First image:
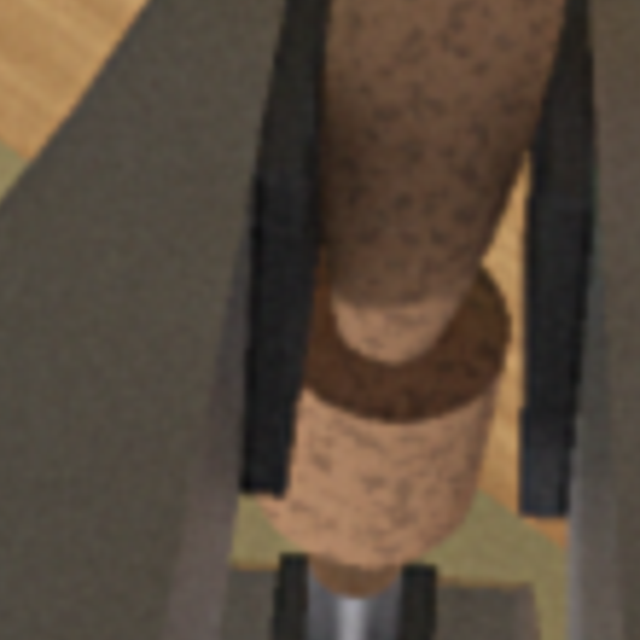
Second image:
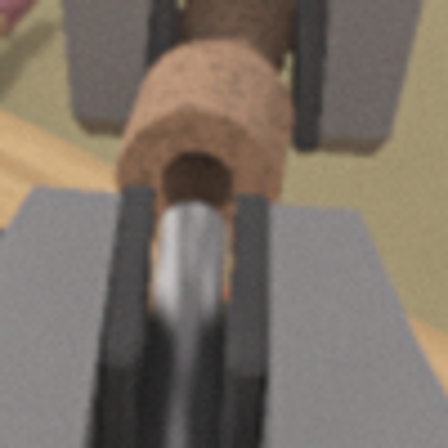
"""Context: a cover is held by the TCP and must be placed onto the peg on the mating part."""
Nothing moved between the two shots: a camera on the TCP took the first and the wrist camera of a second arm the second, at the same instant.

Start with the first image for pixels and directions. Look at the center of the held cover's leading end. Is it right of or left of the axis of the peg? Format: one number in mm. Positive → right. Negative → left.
0.1
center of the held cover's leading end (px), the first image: (361, 463)
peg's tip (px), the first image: (355, 556)
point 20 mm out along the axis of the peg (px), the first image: (368, 322)
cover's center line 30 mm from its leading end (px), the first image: (433, 81)
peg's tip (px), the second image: (192, 236)
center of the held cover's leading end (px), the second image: (197, 184)
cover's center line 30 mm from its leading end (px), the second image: (236, 28)
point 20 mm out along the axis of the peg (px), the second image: (201, 117)
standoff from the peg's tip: 8.3 mm
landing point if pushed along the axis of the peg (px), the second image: (193, 237)
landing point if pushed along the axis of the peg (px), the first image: (356, 556)

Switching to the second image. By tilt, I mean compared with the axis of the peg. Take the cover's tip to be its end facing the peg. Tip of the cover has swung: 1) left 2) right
1

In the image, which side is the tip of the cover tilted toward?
Left
